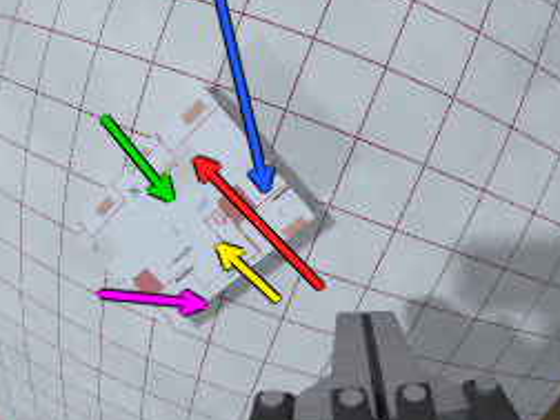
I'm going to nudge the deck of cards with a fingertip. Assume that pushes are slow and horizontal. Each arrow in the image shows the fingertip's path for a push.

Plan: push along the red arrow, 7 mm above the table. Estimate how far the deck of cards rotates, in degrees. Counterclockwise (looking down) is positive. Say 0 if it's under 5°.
45
